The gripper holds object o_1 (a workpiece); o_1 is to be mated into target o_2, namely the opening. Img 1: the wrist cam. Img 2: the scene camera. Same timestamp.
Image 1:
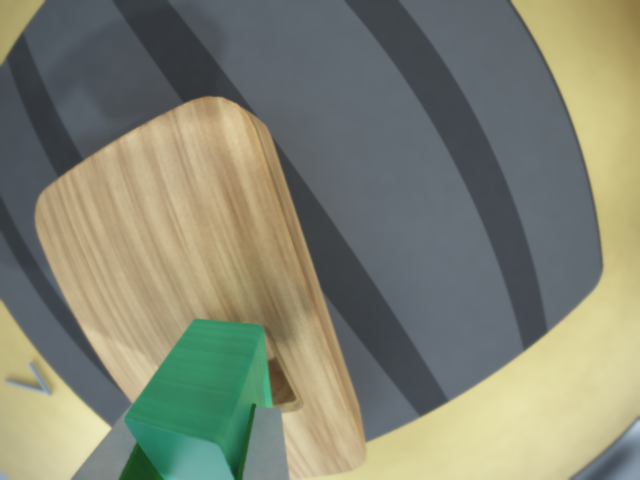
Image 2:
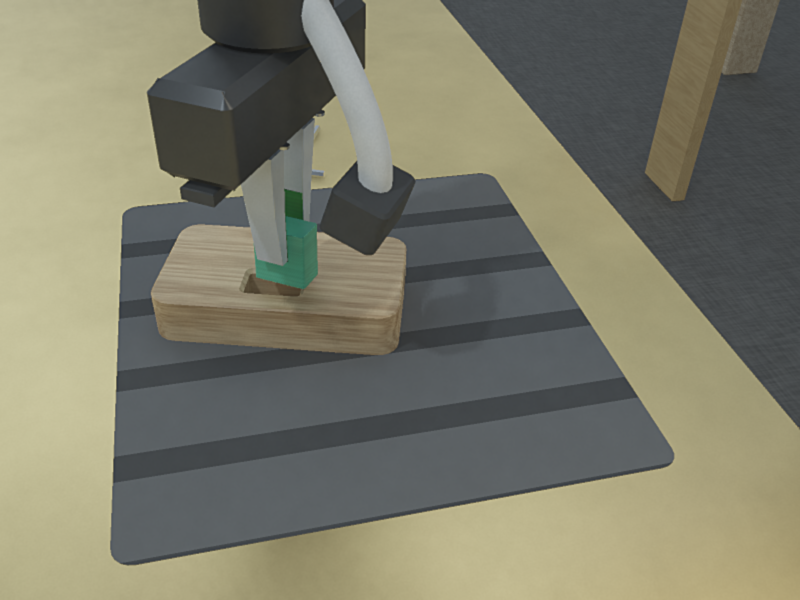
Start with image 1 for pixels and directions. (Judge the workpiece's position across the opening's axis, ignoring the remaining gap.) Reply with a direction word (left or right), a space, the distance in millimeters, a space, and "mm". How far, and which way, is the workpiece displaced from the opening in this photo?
left 3.9 mm

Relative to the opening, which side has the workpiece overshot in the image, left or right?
Left

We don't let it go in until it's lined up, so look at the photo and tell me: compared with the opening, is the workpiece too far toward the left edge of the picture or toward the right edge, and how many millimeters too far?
Toward the left edge, 3.9 mm

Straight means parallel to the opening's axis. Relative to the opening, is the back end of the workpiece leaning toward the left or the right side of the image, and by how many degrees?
Toward the left side, 4 degrees

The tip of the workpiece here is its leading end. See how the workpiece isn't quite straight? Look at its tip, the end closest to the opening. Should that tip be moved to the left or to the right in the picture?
Left

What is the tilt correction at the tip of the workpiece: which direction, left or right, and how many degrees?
Left, 4°

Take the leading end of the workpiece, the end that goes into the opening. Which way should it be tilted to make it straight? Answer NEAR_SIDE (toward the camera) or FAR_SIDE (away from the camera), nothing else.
FAR_SIDE

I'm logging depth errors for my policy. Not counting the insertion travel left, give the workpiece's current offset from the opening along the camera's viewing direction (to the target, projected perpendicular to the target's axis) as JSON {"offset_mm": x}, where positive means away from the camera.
{"offset_mm": -5.8}

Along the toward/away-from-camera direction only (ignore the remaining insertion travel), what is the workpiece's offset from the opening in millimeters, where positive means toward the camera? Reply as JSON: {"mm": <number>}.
{"mm": 5.8}

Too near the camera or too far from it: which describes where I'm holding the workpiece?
Too near the camera.

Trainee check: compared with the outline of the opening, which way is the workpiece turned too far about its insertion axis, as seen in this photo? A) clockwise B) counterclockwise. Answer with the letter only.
A
